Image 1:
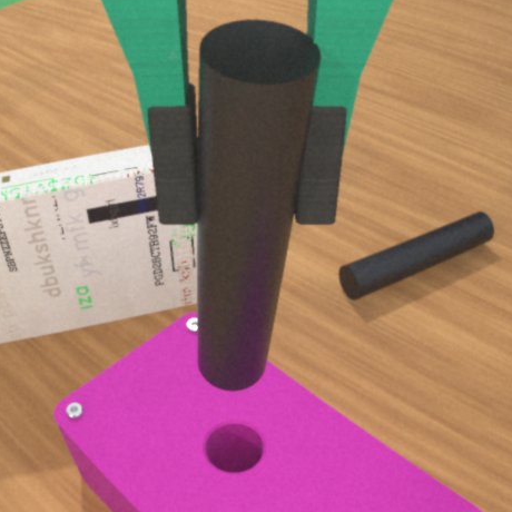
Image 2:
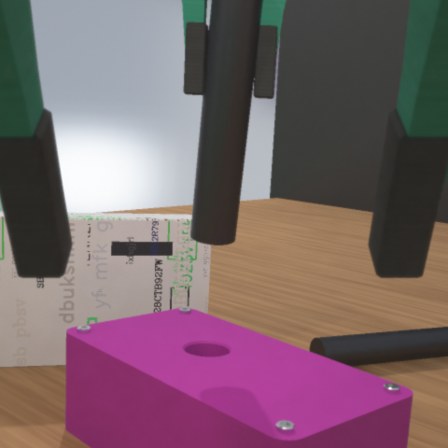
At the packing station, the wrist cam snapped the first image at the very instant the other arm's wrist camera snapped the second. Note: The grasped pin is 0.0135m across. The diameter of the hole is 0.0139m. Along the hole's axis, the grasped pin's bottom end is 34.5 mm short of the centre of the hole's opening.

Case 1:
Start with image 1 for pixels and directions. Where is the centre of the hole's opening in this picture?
(234, 446)
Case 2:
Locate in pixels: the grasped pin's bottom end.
(231, 360)
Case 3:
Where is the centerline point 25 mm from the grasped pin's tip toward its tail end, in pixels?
(238, 286)
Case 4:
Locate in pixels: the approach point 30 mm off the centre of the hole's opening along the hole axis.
(232, 373)
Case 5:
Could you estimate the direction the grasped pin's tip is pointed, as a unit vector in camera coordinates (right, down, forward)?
[-0.06, 0.68, 0.73]
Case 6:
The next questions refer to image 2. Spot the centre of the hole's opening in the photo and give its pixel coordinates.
(207, 348)
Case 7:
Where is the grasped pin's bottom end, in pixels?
(212, 237)
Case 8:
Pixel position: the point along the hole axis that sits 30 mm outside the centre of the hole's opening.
(211, 252)
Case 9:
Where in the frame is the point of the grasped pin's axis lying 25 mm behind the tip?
(221, 154)
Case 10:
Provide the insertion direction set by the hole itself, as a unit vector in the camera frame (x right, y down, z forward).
[-0.05, 0.98, 0.20]
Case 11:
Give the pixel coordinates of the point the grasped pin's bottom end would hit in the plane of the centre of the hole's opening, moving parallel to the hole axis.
(207, 348)
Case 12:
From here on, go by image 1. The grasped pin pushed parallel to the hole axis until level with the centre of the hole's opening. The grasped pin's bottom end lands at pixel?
(234, 446)
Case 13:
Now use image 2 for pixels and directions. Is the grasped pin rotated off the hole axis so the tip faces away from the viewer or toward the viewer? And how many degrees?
9 degrees away
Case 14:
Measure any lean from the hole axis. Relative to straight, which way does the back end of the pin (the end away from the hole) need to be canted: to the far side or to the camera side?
Far side
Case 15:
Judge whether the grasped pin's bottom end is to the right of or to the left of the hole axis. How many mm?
0 mm
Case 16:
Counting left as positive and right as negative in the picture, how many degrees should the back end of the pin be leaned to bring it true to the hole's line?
3°
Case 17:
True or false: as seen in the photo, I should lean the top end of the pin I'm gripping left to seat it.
True
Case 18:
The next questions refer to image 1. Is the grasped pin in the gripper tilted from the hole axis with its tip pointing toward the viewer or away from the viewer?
away
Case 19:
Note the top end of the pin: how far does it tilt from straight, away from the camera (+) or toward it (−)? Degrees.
-9°
